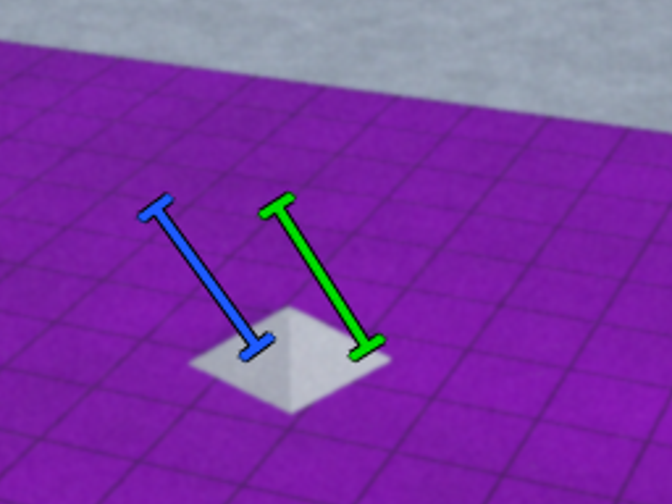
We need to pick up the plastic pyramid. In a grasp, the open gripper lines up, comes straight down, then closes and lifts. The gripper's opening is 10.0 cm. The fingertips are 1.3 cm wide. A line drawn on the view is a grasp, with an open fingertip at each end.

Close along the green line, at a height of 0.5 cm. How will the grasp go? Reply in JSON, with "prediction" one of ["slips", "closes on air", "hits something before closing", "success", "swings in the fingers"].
{"prediction": "hits something before closing"}
